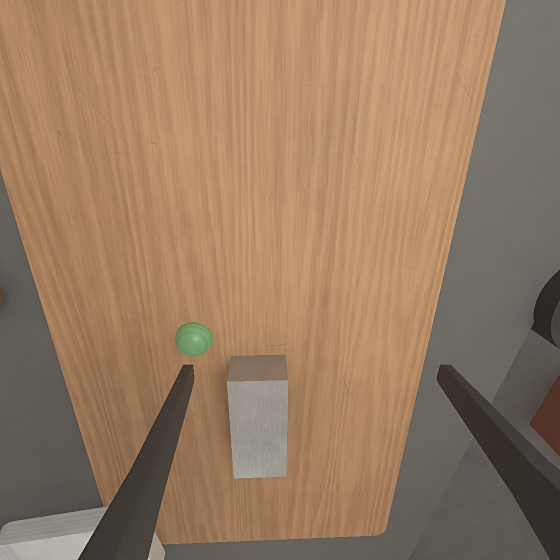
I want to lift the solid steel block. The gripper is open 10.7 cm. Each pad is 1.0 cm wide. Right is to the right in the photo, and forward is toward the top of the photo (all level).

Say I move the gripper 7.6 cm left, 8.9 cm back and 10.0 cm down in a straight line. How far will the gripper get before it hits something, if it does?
About 13.6 cm
